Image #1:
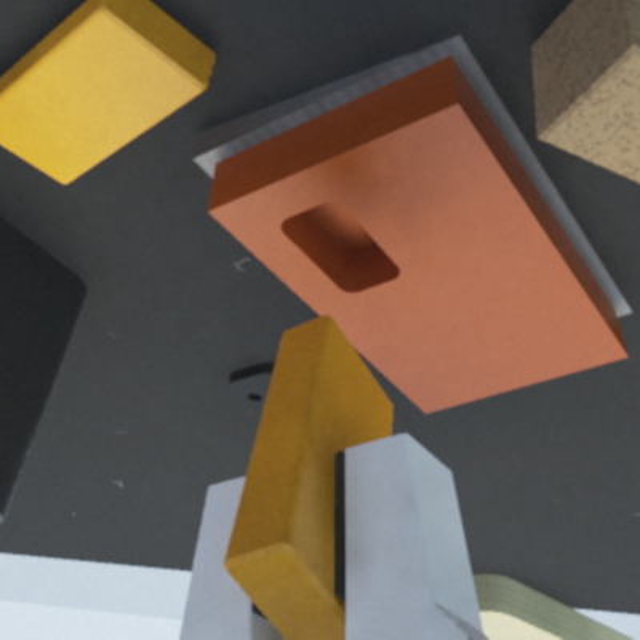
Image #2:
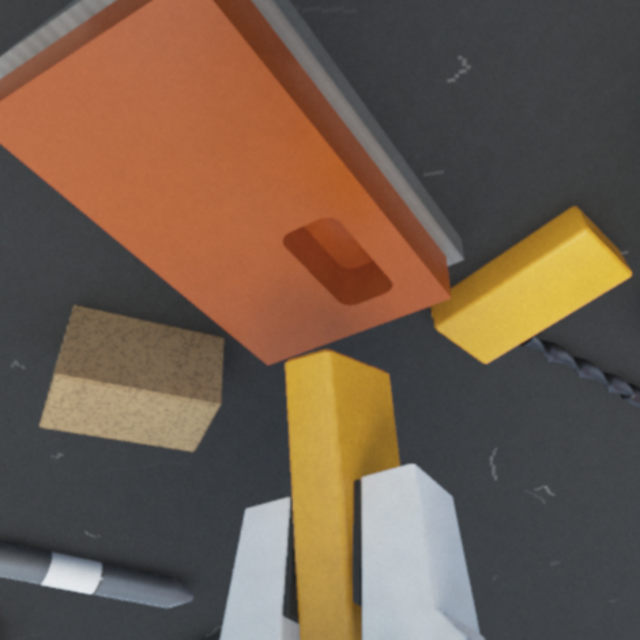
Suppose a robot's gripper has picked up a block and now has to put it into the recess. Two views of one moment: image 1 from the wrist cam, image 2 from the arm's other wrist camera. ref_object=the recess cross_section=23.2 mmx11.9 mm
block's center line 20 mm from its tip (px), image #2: [351, 497]
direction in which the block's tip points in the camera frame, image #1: [0.12, -0.44, 0.89]
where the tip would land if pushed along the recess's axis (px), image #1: [339, 251]
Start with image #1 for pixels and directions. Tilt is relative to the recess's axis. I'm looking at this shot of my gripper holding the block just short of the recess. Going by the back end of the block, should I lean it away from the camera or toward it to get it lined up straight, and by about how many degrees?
Away from the camera, 18°
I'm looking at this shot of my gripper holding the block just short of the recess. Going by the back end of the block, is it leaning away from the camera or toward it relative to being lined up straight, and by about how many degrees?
Toward the camera, 18°
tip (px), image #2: [339, 366]
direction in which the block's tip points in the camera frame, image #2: [-0.09, -0.89, 0.45]
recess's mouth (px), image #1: [342, 250]
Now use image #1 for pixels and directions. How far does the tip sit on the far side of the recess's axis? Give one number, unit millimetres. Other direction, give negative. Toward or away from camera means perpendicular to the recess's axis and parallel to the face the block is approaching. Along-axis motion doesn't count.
0.2
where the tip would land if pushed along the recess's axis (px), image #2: [341, 263]
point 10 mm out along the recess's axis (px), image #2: [338, 306]
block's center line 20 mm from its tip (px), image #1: [322, 474]
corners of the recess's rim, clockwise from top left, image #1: [273, 223], [336, 198], [406, 275], [347, 296]
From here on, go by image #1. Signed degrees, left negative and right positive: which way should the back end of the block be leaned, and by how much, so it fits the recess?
+6°
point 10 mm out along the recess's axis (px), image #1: [342, 299]
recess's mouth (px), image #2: [339, 264]
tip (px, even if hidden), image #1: [339, 369]
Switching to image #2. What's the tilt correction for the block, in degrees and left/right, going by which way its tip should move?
6° right
